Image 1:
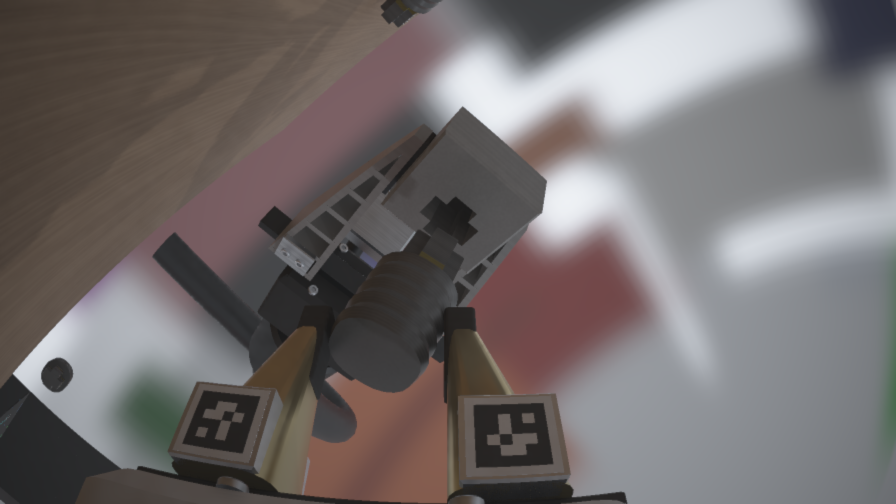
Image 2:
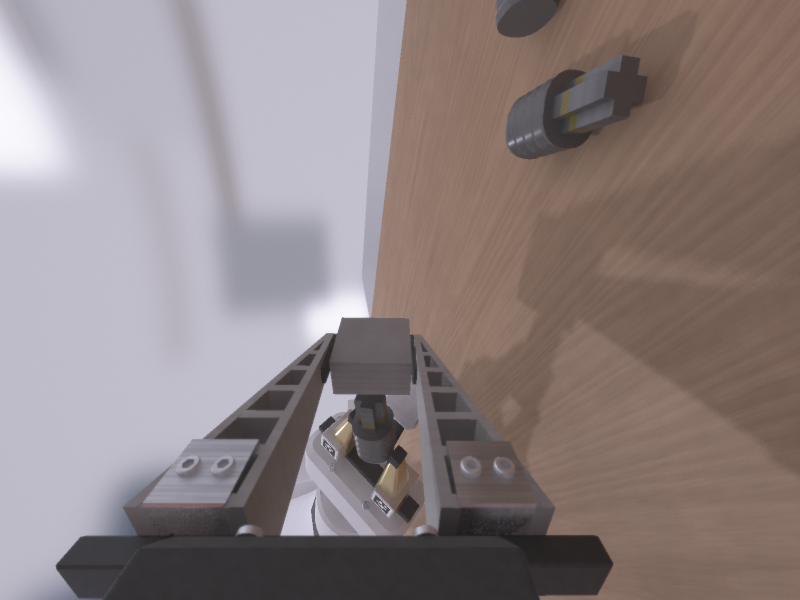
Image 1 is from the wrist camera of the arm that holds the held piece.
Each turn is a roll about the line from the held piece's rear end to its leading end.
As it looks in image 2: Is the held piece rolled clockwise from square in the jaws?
no
